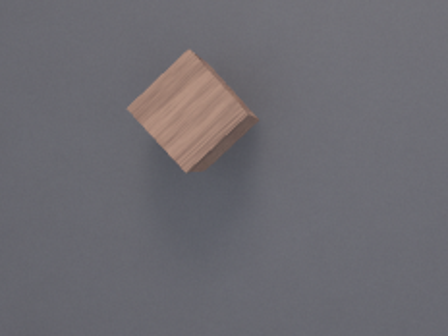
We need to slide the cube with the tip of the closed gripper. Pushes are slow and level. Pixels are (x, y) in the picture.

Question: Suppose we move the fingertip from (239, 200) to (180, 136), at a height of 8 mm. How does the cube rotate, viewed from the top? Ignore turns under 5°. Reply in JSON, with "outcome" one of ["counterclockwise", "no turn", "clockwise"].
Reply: {"outcome": "clockwise"}
